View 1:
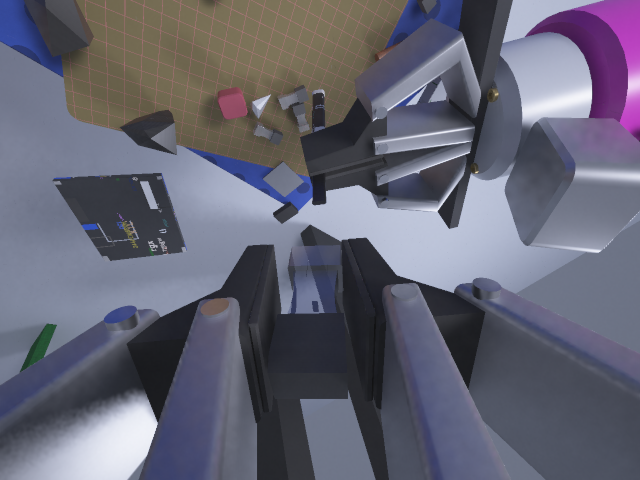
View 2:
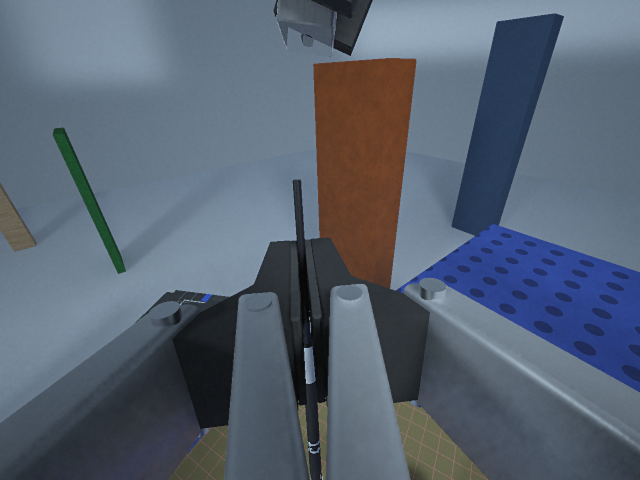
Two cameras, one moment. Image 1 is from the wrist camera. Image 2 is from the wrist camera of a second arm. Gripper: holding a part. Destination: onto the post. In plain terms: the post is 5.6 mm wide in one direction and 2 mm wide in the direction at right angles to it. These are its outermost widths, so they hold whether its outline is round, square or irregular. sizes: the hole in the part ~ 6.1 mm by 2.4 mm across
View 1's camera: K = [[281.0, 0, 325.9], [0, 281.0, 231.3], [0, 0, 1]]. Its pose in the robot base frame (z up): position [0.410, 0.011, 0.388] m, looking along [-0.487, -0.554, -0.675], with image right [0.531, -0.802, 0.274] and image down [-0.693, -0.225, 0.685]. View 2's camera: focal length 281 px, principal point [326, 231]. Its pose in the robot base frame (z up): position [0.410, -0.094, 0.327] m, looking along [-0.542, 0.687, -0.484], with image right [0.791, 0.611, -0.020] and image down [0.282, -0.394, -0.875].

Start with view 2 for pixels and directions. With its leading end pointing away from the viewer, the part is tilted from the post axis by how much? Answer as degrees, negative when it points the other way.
-1
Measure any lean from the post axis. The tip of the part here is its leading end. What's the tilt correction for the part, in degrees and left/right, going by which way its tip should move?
10° right
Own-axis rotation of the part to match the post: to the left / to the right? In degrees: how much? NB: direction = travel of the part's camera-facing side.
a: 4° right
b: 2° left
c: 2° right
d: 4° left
a
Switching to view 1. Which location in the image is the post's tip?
[319, 202]
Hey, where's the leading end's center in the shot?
[317, 259]
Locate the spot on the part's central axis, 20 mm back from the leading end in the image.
[313, 314]
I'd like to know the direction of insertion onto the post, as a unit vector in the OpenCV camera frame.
[-0.02, -0.74, 0.67]
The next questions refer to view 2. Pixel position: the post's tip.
[296, 180]
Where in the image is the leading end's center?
[307, 40]
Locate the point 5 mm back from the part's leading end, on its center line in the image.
[309, 15]
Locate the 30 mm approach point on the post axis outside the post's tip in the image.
[288, 44]
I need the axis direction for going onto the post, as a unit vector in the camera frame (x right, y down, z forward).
[0.04, 0.97, 0.25]
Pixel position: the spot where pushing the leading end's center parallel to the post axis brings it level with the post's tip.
[314, 179]
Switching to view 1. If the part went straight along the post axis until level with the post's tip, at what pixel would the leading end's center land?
[317, 194]
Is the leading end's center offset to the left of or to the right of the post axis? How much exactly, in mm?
0.6 mm left
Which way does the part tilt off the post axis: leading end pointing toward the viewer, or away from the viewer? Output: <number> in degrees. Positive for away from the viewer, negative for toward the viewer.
+9
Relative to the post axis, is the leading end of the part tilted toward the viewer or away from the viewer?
Away
